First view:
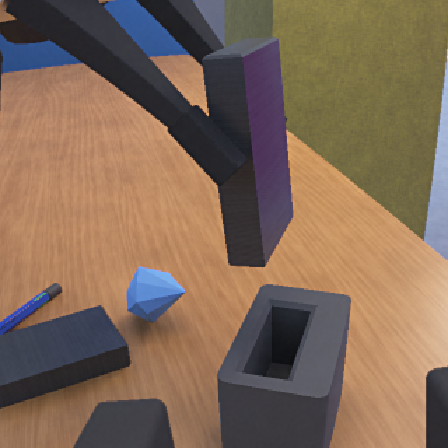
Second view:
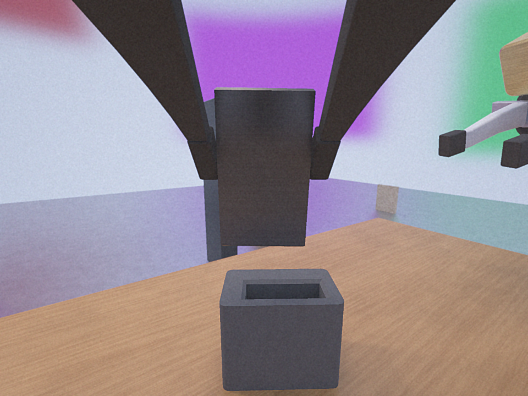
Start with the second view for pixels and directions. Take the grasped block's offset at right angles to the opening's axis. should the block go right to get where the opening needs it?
yes
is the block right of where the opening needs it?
no
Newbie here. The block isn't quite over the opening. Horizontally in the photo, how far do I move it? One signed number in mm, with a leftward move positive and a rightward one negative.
-11.8 mm
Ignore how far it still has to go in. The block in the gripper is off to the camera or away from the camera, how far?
To the camera, 10.2 mm.
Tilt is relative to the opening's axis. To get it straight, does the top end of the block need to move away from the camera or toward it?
Away
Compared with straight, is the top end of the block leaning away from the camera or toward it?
Toward
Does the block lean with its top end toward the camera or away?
toward
